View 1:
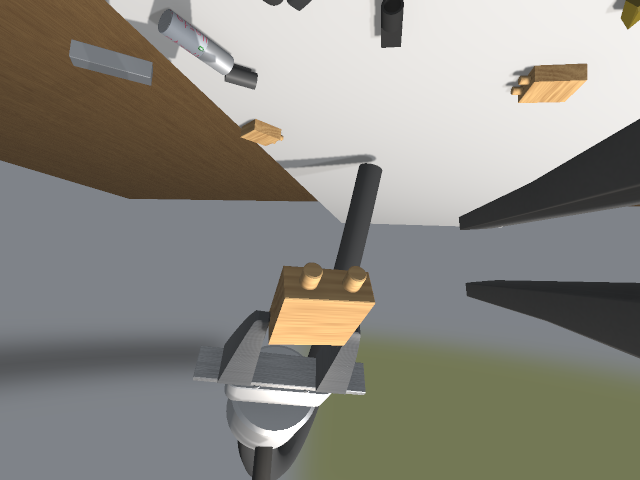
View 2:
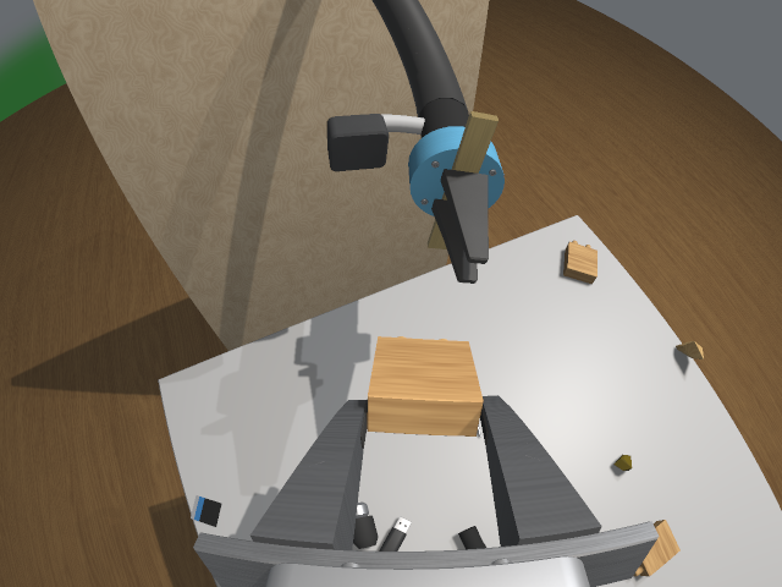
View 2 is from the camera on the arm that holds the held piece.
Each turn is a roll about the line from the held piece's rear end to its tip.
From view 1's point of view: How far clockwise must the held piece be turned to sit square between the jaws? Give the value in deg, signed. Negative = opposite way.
6
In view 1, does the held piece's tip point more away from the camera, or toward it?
Toward
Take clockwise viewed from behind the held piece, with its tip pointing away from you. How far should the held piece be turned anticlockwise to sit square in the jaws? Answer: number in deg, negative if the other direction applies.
6
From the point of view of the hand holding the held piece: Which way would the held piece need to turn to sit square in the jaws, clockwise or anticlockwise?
Anticlockwise
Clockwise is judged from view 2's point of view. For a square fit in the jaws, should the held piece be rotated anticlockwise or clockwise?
Anticlockwise
